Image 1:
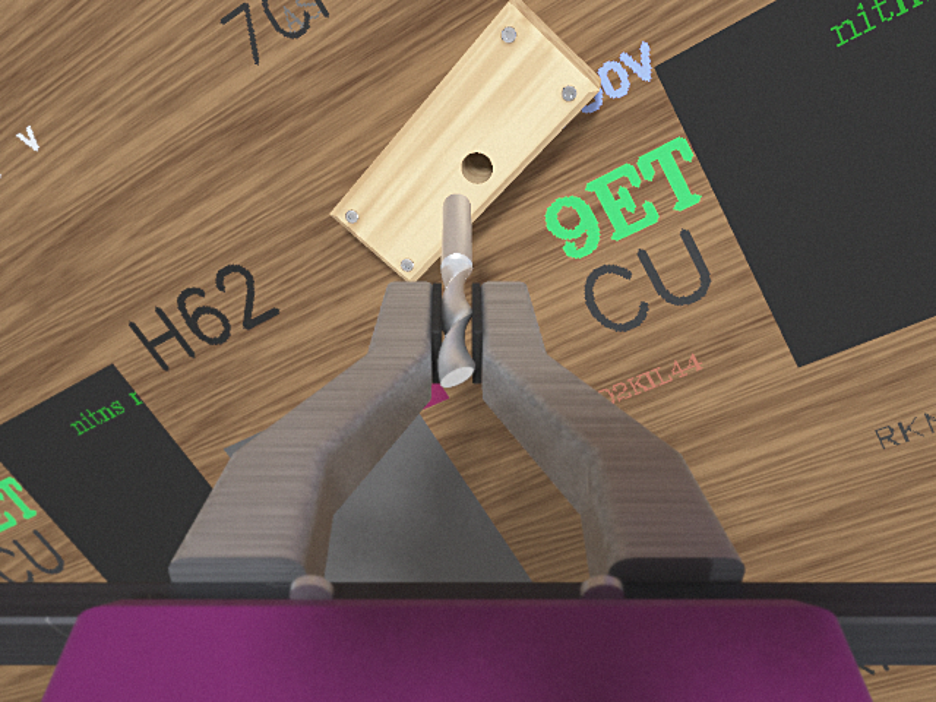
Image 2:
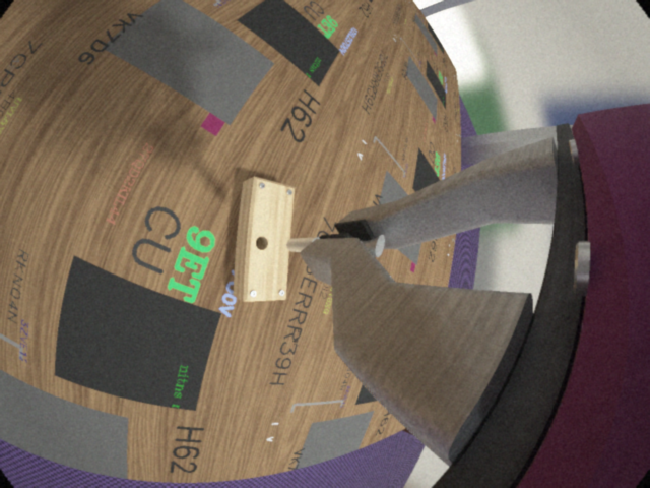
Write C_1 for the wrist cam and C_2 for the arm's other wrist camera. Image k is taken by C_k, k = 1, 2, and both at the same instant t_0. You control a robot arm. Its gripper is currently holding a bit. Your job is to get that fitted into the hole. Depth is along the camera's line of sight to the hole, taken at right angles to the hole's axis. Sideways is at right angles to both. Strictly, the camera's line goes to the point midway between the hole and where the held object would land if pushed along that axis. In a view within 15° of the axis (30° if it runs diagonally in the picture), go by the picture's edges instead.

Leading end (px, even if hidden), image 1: (456, 205)
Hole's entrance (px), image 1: (476, 168)
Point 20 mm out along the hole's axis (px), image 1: (464, 189)
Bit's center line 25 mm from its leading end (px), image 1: (456, 257)
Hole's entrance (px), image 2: (261, 243)
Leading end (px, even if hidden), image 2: (292, 245)
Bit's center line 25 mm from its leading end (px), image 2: (314, 245)
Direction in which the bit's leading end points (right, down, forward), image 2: [-0.49, 0.00, 0.87]
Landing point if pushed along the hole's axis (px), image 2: (261, 243)
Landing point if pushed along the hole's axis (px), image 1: (478, 167)
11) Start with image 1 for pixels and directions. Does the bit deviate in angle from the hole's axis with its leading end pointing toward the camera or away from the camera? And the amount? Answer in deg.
Toward, 3 degrees
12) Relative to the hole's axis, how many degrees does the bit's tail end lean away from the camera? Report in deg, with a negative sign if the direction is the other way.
3
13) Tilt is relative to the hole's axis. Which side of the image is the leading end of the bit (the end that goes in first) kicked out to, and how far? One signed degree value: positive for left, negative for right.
13°
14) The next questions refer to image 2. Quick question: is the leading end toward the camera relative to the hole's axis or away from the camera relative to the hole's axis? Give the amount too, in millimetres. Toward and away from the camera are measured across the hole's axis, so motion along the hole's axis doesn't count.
0 mm
